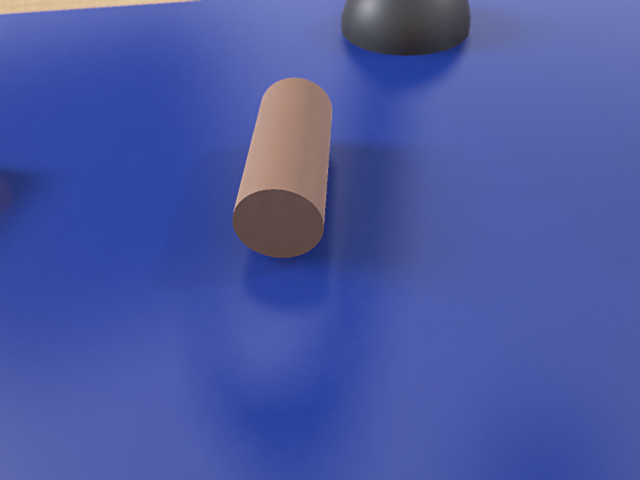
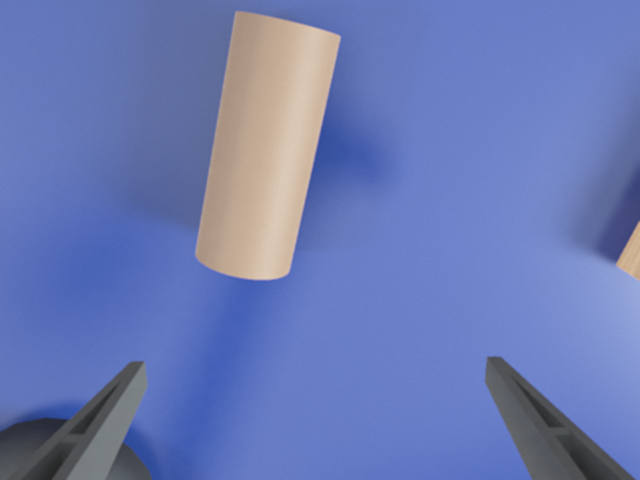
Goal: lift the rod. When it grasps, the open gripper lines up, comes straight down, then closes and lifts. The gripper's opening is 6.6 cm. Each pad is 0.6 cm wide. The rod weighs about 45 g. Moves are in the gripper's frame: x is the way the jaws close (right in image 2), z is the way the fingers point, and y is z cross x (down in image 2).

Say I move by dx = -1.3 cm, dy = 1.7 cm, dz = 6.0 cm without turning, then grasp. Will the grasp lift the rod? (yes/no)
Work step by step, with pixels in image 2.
Open fingertips: (163, 322) and (381, 319)
Their height above the table: 2.8 cm
Way in: clear.
Between the pads: nothing. They close 1.1 cm to the side of it.
Answer: no

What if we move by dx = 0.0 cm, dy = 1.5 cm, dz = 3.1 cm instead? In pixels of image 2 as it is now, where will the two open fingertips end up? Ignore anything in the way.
(185, 364) and (446, 360)

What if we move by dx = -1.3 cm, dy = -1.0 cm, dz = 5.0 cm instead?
(144, 246) and (386, 244)

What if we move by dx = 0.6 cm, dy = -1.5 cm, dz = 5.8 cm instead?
(220, 222) and (452, 220)

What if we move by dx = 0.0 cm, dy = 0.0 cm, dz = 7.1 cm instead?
(209, 257) and (420, 254)

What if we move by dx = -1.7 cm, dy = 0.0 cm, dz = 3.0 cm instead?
(112, 311) and (383, 308)

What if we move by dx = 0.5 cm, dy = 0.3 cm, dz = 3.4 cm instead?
(204, 314) and (464, 311)
